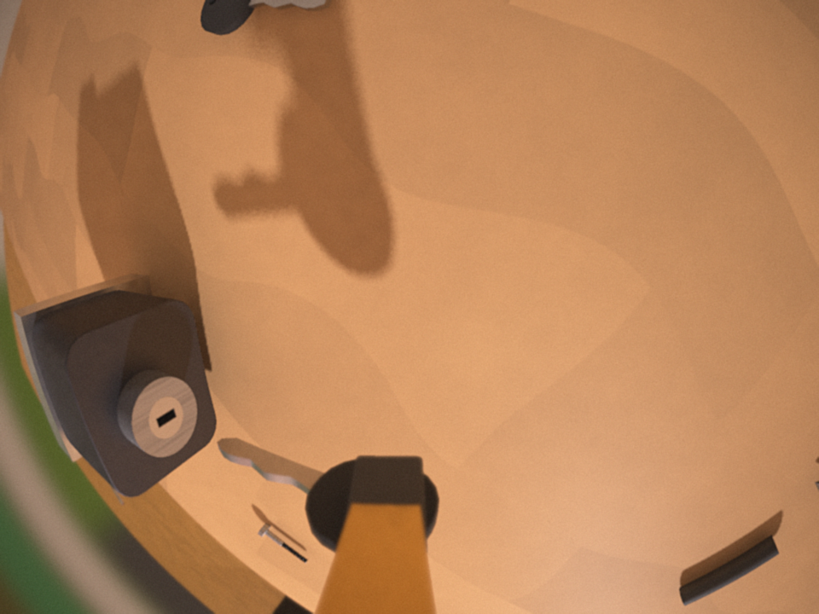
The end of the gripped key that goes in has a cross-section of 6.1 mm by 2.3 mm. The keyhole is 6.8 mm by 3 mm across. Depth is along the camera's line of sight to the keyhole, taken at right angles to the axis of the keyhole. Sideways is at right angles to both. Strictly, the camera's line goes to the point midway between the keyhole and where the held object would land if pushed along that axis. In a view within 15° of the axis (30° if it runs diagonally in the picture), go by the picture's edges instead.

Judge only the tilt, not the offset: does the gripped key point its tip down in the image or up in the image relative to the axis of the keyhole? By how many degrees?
1° up
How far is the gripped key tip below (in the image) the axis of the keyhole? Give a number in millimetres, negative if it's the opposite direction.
0
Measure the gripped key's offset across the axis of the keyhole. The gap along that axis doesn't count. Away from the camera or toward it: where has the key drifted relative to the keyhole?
Toward it
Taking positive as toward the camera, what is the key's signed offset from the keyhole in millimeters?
+1 mm
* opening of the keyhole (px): (166, 417)
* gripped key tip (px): (220, 444)
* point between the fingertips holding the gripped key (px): (390, 490)
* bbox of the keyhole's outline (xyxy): [155, 407, 176, 428]
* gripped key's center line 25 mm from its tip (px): (306, 481)
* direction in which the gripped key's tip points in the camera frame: [-0.93, -0.12, 0.34]
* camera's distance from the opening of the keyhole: 10.9 cm
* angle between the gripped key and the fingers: 69°
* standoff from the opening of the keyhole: 24 mm
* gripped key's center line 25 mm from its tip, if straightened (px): (306, 480)
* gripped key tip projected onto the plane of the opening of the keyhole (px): (164, 415)
